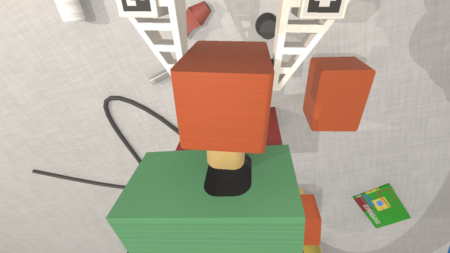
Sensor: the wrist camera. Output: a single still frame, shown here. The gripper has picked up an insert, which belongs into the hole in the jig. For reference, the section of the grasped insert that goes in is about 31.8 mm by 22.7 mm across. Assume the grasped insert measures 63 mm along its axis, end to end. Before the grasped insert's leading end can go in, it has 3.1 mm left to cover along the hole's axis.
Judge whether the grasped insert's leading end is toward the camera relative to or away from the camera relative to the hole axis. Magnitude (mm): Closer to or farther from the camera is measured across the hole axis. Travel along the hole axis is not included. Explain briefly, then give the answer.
Tip at (227, 153), hole at (228, 172)
Gap along the axis ≈ 3.1 mm
Pushed straight in, it lands at (227, 156)
Its miss has a component of 15.2 px away from the camera
Scale that way ≈ 1.06 px/mm
Offset = 15.2 / 1.06 = 14.3 mm
Answer: 14.3 mm away

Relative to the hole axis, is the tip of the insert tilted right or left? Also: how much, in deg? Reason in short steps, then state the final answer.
Tip at (227, 153)
50 mm back along its center line: (227, 78)
If it were straight, that would be at (214, 79)
The difference has a component of 13.1 px right
At about 1.9 px/mm, that's 13.1 / 1.9 = 6.9 mm
Its rear end leans asin(6.9 / 50) = 8° that way, so its tip points left
Answer: 8 degrees left

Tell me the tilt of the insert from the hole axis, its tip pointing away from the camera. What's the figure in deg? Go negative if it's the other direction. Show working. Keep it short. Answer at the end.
If it were straight, the insert would be seen about 52° from end-on
It's seen about 51° from end-on
Its rear end leans 52 - 51 = 1° toward the camera, so its tip points away from the camera
Answer: 1

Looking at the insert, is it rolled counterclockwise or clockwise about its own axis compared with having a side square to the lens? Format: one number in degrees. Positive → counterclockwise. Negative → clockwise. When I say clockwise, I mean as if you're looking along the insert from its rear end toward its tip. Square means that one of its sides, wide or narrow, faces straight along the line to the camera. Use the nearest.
-5

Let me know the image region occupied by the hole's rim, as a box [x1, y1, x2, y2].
[203, 152, 251, 196]

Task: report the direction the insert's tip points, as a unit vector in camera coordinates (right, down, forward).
[0.00, 0.84, 0.54]

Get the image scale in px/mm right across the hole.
1.7
